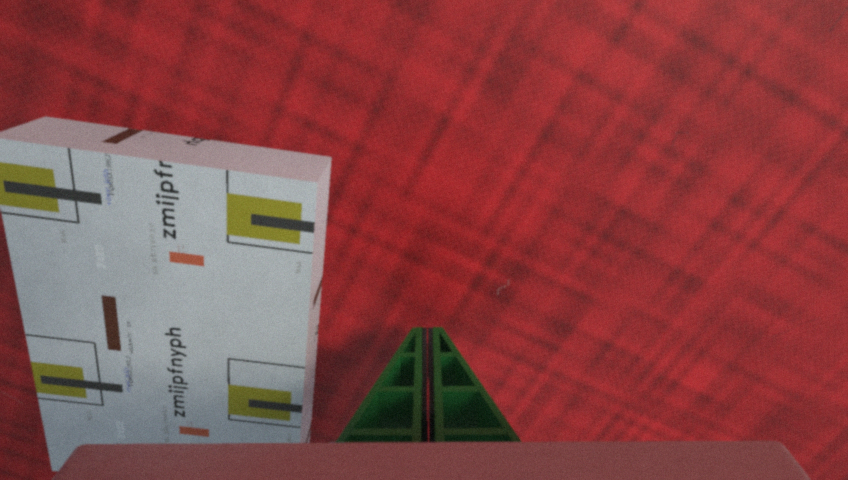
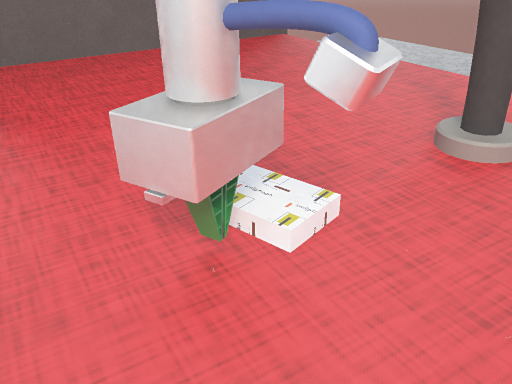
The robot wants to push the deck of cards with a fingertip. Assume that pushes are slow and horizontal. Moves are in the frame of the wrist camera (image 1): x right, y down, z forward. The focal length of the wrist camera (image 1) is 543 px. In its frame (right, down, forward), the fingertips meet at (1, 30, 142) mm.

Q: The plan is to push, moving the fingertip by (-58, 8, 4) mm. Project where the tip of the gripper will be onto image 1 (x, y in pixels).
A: (212, 381)

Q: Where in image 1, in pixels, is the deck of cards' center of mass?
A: (182, 324)

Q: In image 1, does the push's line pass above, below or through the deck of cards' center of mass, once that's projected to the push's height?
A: Below it

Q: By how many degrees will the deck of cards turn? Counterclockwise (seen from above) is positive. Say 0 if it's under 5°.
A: -15
